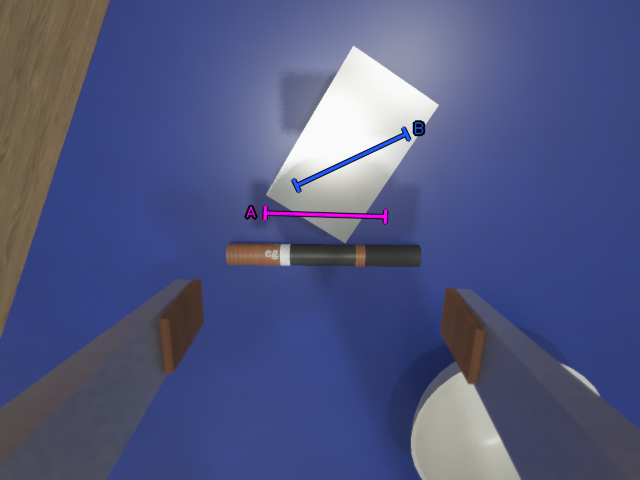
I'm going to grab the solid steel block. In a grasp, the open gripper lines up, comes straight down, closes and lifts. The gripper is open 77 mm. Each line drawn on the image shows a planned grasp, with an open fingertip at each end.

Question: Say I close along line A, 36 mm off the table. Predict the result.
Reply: It slips out of the fingers as they lift.

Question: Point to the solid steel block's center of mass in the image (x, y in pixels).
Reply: [346, 148]
